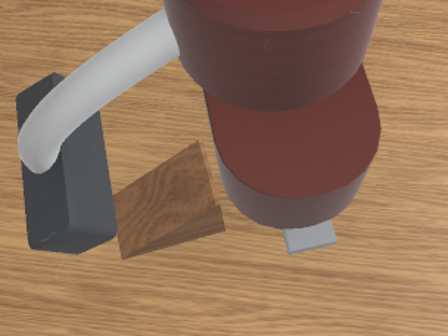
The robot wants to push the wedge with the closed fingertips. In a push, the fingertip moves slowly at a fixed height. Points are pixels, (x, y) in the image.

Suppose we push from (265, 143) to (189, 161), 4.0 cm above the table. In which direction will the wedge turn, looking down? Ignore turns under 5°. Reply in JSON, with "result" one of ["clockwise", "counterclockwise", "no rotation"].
{"result": "counterclockwise"}
